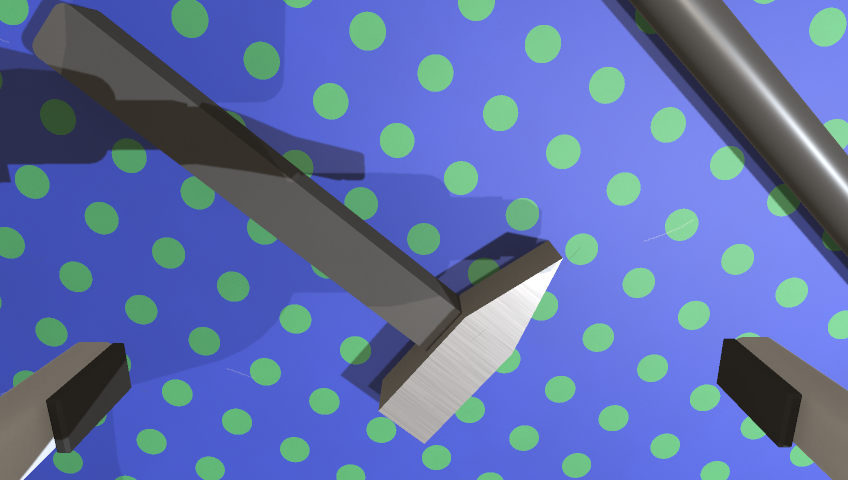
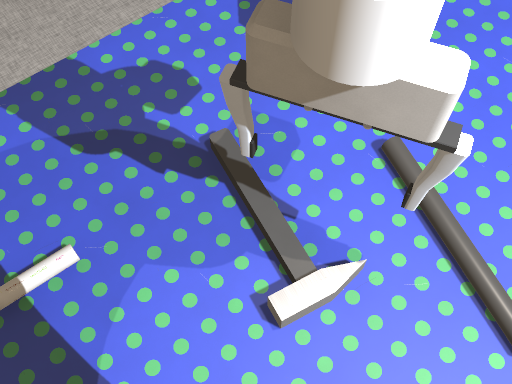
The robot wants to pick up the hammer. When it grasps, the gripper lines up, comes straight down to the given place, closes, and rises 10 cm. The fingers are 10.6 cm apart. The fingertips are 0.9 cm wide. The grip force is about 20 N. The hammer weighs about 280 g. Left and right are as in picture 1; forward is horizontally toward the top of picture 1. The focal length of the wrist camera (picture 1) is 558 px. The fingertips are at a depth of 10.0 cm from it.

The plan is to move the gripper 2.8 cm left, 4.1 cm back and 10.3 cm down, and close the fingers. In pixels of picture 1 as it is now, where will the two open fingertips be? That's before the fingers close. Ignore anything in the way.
(209, 329) and (490, 327)

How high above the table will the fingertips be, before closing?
0.7 cm

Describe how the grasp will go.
A finger hits the hammer on the way in.
